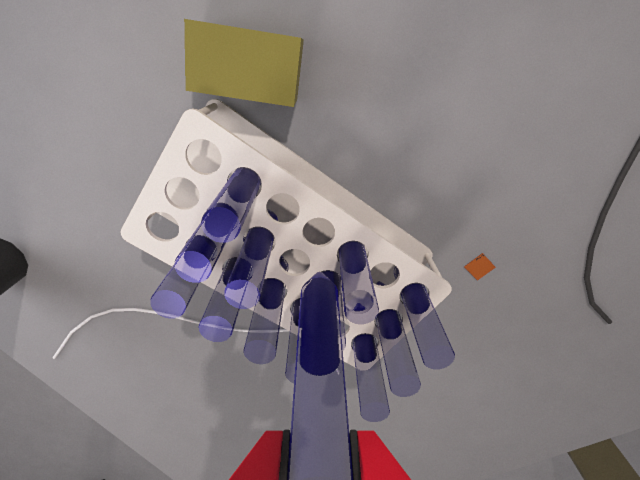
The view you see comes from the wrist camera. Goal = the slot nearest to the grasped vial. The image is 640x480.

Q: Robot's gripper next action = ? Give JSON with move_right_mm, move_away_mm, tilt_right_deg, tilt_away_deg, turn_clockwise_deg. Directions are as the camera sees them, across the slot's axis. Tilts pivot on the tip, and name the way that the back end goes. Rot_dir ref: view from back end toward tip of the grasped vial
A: {"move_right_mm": -0.5, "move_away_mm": -0.7, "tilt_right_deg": 0, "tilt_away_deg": 0, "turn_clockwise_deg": 0}
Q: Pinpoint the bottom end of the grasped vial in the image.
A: (319, 275)
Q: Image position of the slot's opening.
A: (318, 232)
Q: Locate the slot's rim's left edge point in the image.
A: (302, 232)
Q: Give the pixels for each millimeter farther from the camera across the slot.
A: 1.3
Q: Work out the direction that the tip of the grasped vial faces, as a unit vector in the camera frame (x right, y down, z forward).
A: [0.00, -0.45, 0.89]
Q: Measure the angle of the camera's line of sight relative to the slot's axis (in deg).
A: 25.7°
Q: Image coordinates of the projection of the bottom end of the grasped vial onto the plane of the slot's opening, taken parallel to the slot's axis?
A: (319, 233)
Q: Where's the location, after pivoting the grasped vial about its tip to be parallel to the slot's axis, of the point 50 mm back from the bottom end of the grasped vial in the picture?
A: (319, 335)
